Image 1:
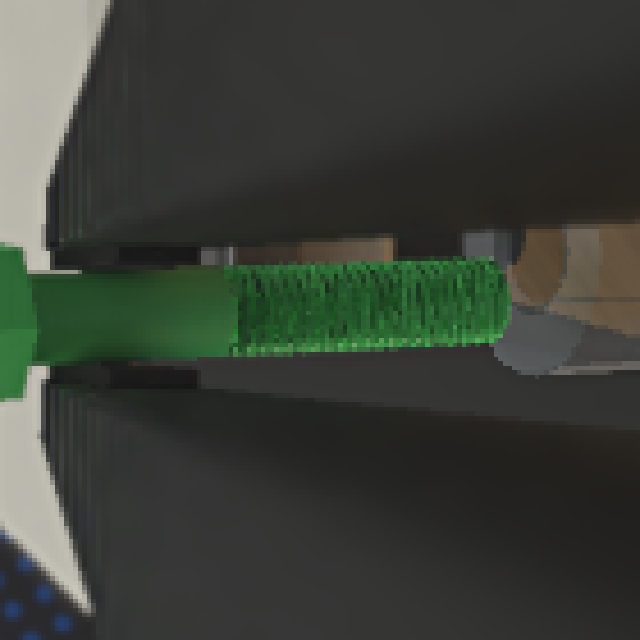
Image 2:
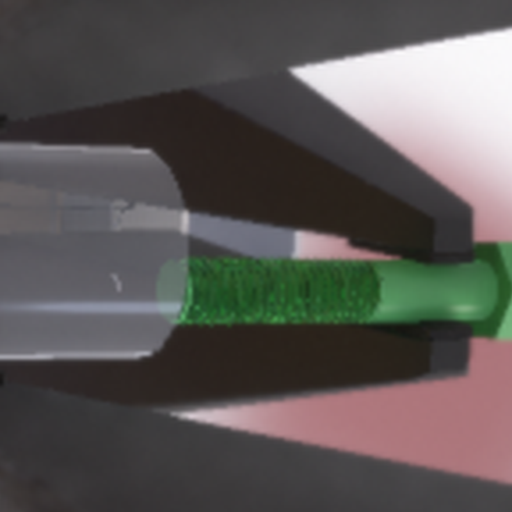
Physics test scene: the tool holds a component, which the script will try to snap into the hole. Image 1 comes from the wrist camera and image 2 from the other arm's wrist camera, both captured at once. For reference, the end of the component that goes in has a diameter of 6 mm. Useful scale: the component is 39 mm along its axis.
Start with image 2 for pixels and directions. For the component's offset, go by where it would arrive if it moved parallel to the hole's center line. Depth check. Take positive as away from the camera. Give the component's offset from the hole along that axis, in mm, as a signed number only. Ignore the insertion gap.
+1.4
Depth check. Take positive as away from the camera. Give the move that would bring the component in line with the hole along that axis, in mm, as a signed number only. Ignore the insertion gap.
-1.4
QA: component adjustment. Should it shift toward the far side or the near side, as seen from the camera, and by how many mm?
Near side, 1.4 mm
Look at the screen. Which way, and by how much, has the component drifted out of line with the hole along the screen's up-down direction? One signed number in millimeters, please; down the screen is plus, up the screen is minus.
+3.3 mm
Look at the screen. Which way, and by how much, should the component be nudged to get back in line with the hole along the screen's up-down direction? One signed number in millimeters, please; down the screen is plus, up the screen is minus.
-3.3 mm
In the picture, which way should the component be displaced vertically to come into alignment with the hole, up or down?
Up
